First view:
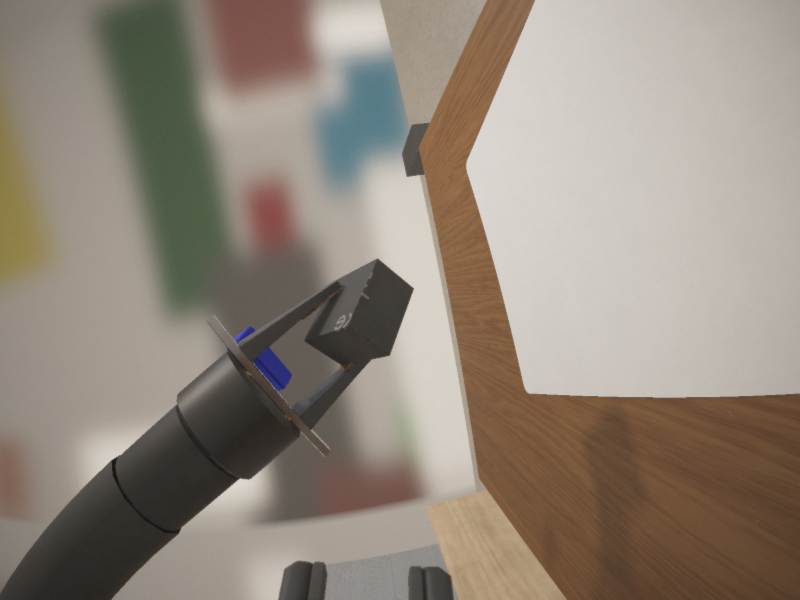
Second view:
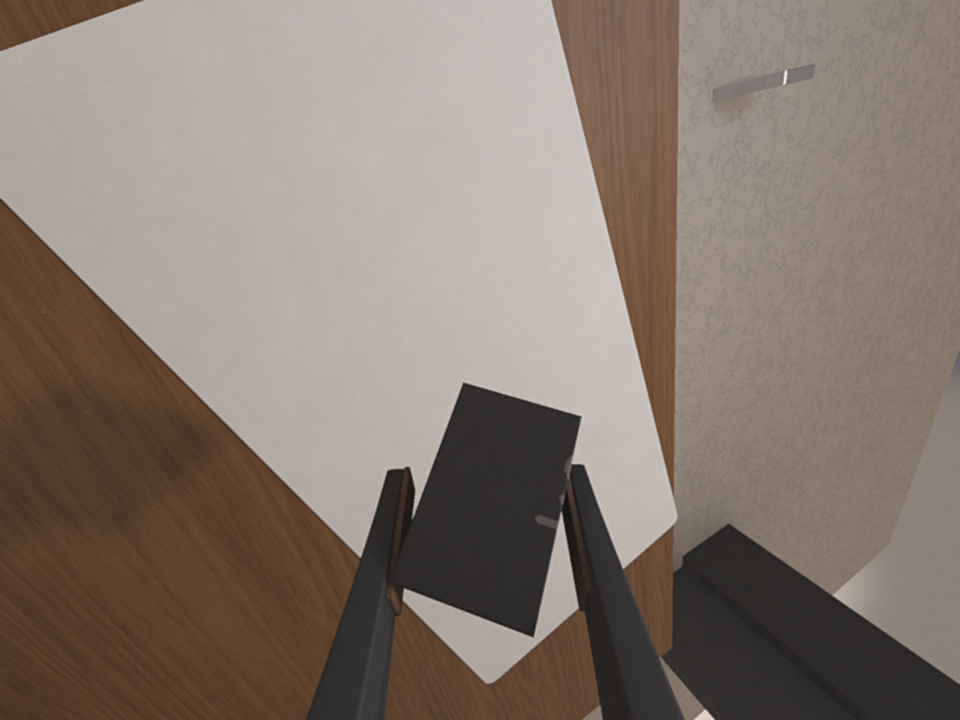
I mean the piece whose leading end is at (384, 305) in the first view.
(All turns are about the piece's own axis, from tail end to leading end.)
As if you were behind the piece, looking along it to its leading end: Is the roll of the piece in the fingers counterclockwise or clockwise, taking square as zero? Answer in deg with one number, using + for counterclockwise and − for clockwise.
-19
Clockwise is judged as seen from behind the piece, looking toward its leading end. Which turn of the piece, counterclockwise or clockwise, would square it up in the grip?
counterclockwise
